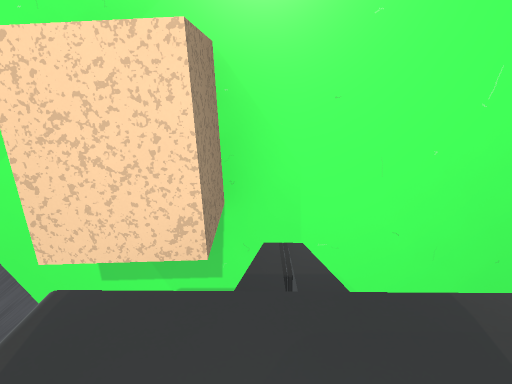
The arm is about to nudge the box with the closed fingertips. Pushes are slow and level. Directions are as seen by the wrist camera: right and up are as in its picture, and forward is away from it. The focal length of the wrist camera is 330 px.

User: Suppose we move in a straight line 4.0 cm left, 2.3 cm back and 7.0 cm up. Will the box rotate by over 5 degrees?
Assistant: Yes.
